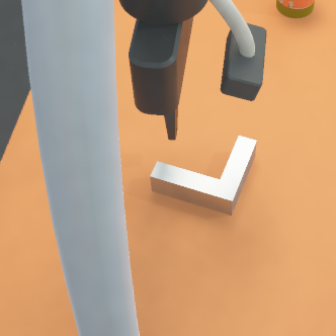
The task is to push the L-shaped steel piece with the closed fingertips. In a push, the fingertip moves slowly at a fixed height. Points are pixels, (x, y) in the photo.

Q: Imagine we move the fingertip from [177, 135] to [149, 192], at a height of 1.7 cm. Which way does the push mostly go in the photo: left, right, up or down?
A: down

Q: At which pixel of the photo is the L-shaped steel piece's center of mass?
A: [212, 179]

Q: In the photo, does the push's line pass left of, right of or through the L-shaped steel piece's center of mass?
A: Left of it

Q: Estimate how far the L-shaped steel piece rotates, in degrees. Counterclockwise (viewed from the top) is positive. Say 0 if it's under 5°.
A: 30
